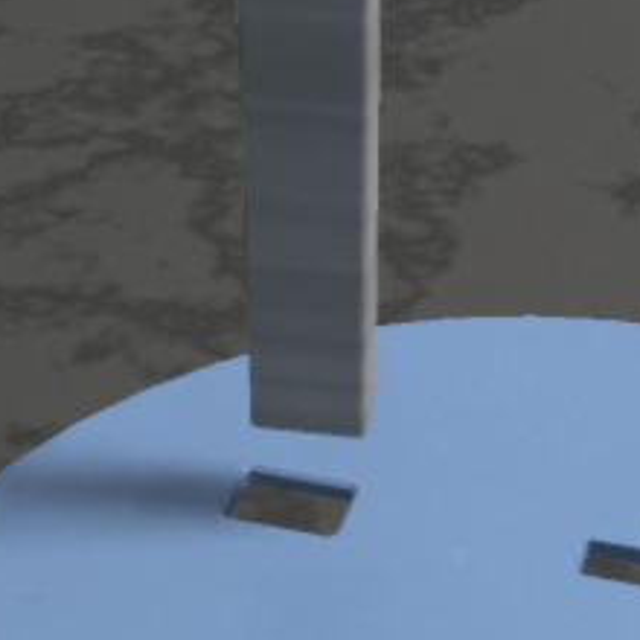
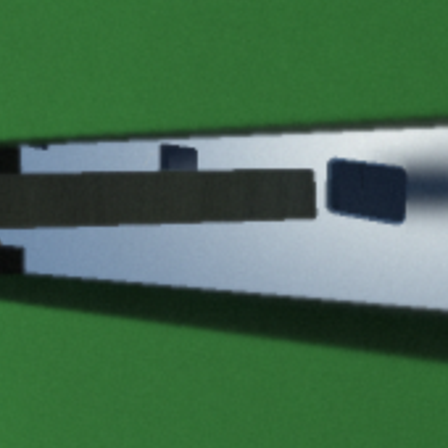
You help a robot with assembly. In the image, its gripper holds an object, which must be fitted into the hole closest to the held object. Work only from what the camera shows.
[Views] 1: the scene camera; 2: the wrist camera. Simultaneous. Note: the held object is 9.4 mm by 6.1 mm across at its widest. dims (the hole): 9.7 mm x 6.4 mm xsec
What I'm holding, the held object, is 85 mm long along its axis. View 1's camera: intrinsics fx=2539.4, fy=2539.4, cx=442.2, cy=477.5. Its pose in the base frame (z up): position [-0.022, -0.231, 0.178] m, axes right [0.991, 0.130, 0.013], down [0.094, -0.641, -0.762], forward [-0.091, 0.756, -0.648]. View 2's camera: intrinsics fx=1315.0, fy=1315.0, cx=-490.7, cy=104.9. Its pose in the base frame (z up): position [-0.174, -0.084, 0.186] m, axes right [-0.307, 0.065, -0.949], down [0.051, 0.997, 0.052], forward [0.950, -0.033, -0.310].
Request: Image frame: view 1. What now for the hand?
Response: Tilt the object's tail end 3° away from the viewer, pivoting on its tip. Twist it 8° clockwise, as seen from its tail end. Shift the object 2.2 mm to the left and 0.8 mm away from the viewer. Then slide it straight in.

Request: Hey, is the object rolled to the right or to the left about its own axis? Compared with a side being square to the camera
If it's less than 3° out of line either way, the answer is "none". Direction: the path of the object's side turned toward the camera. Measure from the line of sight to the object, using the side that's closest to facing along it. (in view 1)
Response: left
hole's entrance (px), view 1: (289, 499)
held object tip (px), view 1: (313, 411)
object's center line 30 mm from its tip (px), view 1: (310, 106)
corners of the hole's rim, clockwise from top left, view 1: (246, 466), (355, 486), (333, 534), (221, 513)
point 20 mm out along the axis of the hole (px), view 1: (282, 308)
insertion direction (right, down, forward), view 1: [-0.01, 0.76, 0.65]
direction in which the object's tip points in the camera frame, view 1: [-0.03, 0.72, 0.69]
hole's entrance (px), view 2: (365, 190)
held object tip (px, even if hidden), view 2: (284, 193)
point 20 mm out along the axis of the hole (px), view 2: (236, 202)
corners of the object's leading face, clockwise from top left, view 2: (254, 172), (314, 171), (316, 216), (256, 214)
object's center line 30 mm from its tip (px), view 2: (76, 198)
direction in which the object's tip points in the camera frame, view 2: [0.96, 0.00, 0.29]
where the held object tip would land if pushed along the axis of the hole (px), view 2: (347, 187)
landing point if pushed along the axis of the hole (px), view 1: (315, 505)

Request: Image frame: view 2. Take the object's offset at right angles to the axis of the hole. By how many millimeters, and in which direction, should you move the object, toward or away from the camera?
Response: 2.3 mm toward the camera

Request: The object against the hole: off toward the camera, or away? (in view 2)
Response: away
